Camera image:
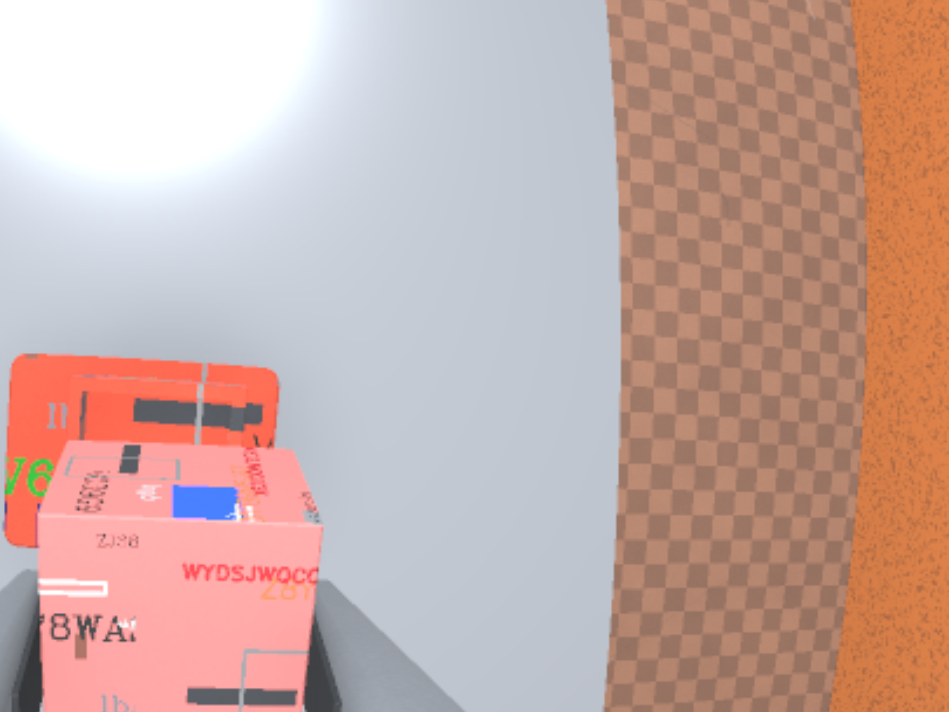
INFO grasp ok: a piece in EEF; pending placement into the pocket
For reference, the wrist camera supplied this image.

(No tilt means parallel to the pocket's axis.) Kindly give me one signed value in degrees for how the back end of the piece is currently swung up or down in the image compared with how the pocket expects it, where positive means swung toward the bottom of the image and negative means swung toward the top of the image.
+11.1°
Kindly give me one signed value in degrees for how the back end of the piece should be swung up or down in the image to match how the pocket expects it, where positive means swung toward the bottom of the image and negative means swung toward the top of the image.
-11.1°
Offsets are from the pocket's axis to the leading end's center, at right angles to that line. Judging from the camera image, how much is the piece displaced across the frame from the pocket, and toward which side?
10.9 mm toward the right
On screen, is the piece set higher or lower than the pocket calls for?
lower
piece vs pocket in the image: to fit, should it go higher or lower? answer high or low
high
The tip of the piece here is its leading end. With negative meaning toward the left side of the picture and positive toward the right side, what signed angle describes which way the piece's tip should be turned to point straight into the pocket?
+2.4°
